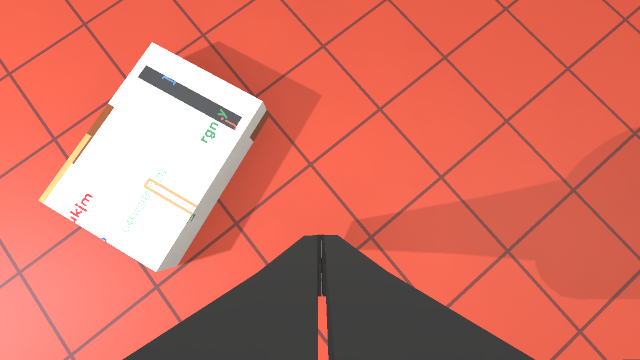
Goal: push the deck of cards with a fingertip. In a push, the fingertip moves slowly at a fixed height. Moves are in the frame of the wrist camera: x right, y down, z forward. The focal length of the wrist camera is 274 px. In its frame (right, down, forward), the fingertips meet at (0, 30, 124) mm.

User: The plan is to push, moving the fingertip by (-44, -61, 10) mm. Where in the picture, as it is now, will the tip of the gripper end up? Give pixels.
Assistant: (231, 116)

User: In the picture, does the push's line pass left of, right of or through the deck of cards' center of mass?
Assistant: Right of it

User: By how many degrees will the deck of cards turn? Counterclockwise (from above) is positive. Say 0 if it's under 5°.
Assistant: 21
